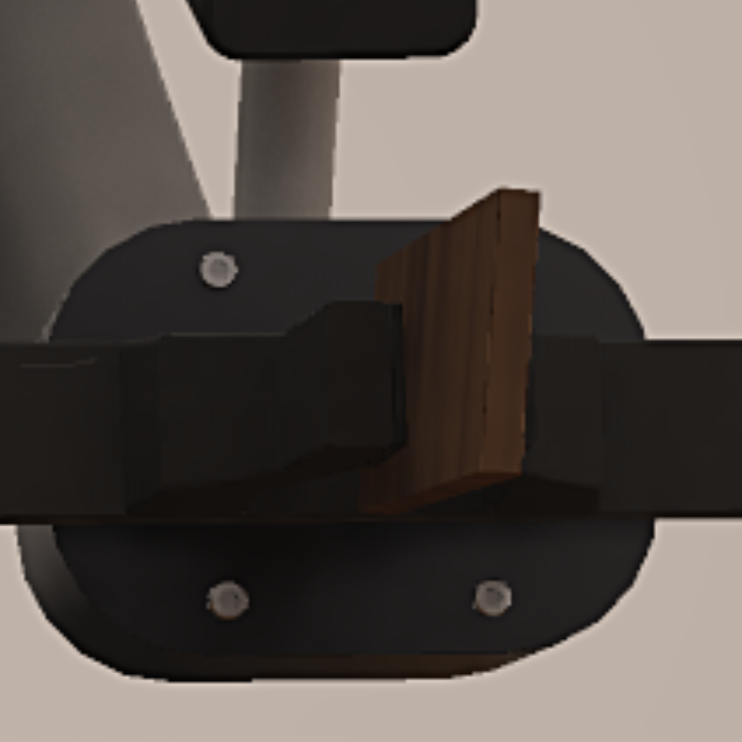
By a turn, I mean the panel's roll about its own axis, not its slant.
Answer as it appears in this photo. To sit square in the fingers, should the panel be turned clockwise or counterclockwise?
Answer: Counterclockwise
